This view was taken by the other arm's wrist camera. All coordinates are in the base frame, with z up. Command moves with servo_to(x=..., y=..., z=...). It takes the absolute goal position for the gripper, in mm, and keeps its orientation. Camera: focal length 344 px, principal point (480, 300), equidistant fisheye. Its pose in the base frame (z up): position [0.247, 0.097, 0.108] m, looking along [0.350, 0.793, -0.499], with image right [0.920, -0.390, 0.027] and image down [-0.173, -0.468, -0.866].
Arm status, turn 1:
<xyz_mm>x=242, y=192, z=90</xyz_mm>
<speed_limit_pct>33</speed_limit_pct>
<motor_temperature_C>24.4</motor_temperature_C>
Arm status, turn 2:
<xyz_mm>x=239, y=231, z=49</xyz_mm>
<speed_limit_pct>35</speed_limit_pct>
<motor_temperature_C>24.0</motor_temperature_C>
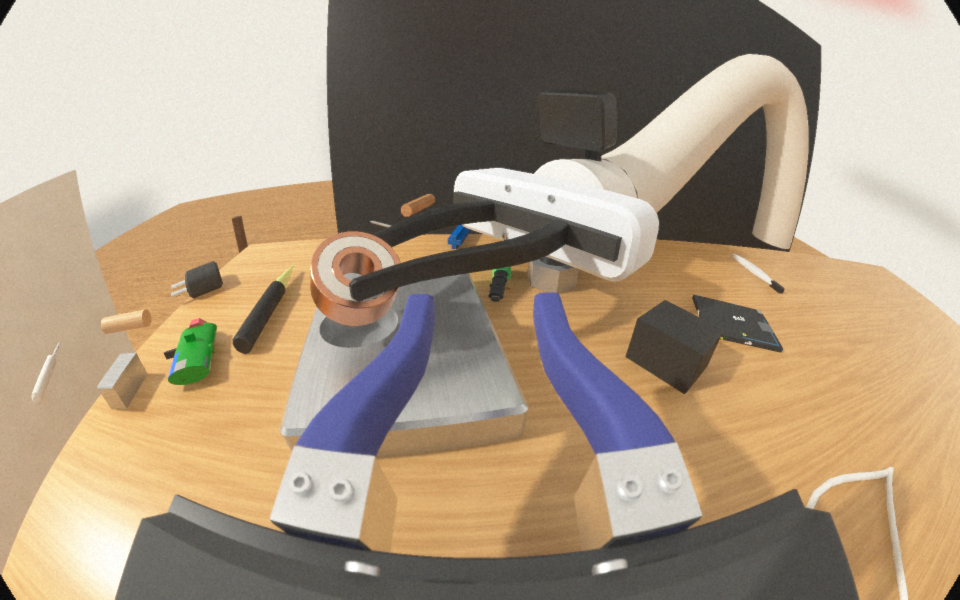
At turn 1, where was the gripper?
x=242, y=192, z=90

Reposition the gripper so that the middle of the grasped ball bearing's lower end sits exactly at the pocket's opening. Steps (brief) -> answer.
Now at x=239, y=231, z=49
Move by x=-1, y=5, z=-22
x: 239 - 1 = 238
y: 231 + 5 = 236
z: 49 - 22 = 27
Final answer: servo_to(x=238, y=236, z=27)

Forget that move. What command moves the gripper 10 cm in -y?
servo_to(x=239, y=131, z=49)
